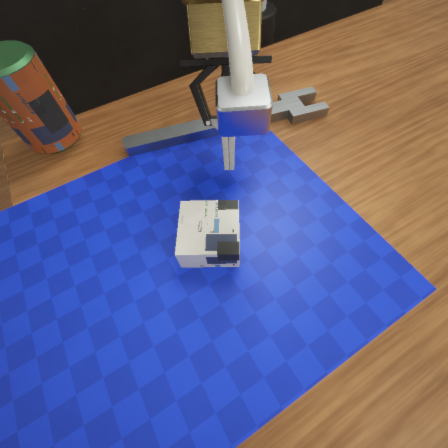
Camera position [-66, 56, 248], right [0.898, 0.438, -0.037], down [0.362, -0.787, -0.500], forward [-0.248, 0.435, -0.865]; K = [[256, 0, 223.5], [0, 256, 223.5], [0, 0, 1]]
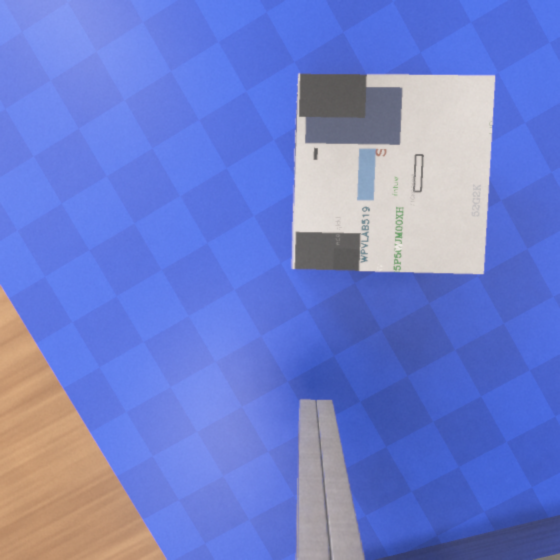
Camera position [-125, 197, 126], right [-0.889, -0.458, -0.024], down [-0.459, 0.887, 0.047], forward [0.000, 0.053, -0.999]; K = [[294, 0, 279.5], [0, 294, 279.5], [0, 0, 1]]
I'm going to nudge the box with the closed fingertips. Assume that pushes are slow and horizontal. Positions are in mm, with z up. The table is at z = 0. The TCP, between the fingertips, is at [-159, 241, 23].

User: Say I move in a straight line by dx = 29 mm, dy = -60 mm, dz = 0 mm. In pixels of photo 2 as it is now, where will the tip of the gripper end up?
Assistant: [320, 234]

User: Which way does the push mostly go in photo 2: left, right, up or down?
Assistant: up

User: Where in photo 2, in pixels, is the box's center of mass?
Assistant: [376, 188]

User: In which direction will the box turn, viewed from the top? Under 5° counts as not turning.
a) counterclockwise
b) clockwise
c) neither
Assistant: b
